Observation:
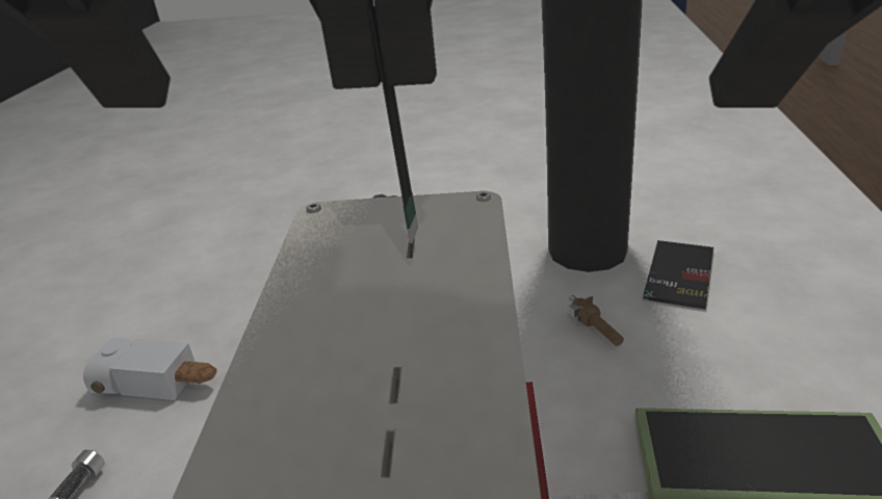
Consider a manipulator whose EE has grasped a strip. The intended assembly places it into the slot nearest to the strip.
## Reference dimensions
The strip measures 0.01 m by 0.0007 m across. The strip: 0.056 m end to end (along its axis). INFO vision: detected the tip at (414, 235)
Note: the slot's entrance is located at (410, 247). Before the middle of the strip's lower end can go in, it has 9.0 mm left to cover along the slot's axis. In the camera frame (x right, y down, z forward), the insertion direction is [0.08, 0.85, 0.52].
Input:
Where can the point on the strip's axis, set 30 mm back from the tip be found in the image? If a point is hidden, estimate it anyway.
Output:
(394, 121)
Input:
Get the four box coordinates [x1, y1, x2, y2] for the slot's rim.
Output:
[406, 237, 414, 257]
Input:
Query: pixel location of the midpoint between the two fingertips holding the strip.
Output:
(385, 82)
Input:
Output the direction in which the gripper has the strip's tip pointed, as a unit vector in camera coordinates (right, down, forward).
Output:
[0.14, 0.89, 0.43]
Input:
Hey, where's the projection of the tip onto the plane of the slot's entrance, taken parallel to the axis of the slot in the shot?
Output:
(417, 264)
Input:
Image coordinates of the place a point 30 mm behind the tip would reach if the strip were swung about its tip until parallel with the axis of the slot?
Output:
(400, 124)
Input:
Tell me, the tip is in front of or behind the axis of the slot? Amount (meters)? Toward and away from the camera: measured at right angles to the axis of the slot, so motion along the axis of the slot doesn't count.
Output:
In front, 0.0094 m
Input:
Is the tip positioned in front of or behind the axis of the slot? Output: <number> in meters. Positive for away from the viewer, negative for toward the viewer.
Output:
-0.0094
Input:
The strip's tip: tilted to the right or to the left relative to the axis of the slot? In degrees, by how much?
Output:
Right, 3 degrees
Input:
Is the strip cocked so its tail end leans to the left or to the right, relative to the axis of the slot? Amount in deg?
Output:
Left, 3 degrees
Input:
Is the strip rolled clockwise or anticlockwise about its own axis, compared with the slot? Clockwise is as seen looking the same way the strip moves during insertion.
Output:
Clockwise
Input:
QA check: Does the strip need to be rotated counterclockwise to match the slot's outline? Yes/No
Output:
Yes
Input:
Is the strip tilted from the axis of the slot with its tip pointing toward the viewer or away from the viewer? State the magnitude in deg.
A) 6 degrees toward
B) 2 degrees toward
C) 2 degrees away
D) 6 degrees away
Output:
A
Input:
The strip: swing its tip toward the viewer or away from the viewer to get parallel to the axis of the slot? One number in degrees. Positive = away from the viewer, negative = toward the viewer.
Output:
6
